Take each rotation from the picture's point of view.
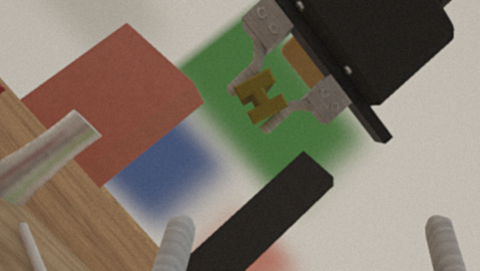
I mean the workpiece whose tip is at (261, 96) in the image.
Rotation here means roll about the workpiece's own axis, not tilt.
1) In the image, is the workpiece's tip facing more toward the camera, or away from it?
toward
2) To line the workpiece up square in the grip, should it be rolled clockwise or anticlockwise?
anticlockwise
